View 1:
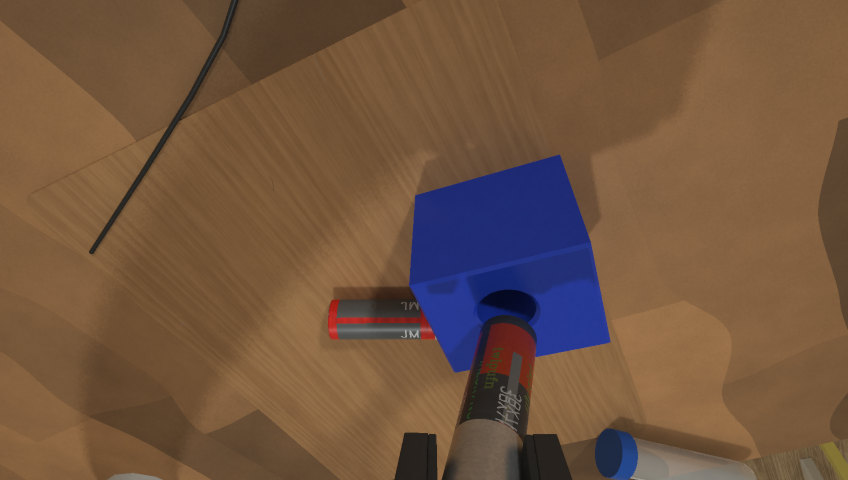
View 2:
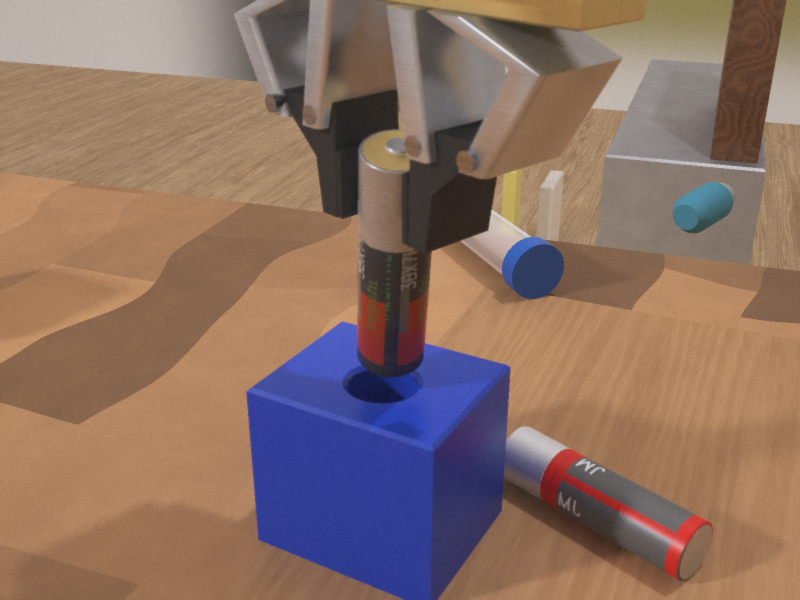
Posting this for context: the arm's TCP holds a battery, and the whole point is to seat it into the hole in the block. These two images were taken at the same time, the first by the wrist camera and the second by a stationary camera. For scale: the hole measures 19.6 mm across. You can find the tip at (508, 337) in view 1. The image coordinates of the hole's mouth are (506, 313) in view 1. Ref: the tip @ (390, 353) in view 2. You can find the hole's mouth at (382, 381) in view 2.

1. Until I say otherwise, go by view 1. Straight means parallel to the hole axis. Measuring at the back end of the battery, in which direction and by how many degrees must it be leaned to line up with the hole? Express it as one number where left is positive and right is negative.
-11°
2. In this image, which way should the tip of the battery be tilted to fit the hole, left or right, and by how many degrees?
Left, 11 degrees
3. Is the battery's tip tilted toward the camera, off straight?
No.
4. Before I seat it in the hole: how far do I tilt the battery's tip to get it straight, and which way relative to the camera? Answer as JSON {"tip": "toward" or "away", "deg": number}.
{"tip": "toward", "deg": 11}
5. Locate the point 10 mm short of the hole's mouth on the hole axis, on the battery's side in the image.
(509, 336)
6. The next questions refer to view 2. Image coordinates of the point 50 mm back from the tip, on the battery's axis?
(396, 203)
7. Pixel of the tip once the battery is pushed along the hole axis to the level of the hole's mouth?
(390, 378)
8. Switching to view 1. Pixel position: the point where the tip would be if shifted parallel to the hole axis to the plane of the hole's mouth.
(505, 319)
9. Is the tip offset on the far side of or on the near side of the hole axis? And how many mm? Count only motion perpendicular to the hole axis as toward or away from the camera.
Far side, 3 mm
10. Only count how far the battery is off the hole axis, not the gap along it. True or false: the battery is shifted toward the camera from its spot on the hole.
False
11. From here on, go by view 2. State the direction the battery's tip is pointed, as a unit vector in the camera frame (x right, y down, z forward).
[-0.04, 0.75, 0.66]
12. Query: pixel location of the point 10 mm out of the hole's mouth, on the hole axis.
(382, 349)
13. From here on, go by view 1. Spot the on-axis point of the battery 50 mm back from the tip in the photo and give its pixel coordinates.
(483, 470)
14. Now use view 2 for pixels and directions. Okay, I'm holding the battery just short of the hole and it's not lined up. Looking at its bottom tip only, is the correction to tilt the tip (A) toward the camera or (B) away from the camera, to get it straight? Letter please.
A
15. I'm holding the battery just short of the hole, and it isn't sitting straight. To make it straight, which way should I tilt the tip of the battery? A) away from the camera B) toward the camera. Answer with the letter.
B
